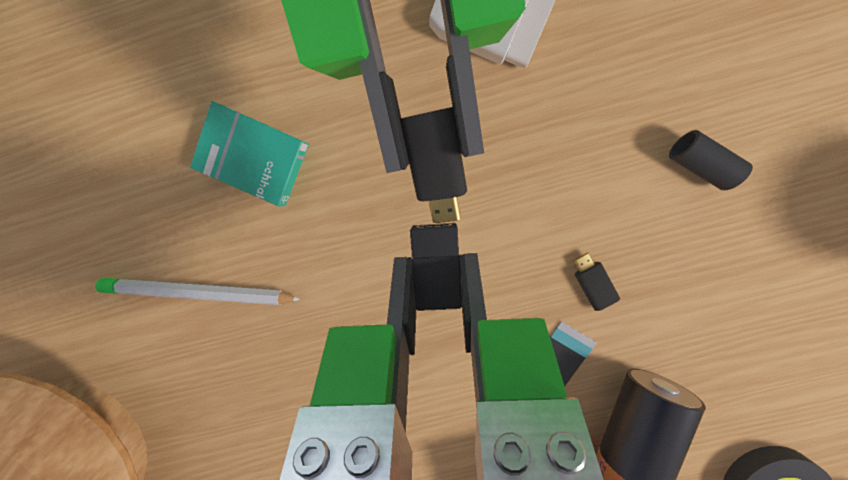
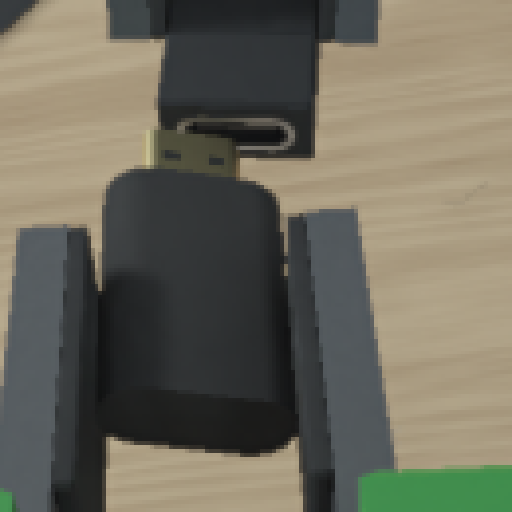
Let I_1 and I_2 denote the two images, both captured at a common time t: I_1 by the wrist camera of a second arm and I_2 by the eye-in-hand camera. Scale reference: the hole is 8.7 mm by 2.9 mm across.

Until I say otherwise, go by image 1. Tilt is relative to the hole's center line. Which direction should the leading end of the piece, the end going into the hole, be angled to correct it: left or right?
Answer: left

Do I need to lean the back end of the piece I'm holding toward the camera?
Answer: No.

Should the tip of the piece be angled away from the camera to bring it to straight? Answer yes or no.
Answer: no

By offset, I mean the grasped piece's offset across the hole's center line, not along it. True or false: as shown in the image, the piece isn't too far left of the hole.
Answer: True
